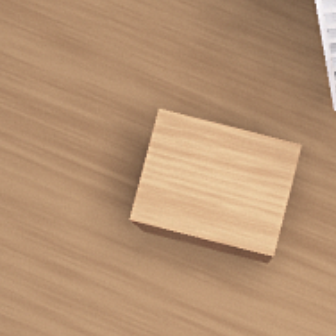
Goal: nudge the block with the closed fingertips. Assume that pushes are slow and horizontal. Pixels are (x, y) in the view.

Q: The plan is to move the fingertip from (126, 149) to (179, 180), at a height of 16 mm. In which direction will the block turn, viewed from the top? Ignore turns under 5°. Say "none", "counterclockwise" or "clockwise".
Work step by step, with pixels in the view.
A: In the view, it goes mostly right.
The center of mass is at (217, 191). Projected to the push's height, it's at (217, 197).
The push's line passes through the center of mass.
Pushing right, through the center of mass, slides it with almost no turn.
Answer: none
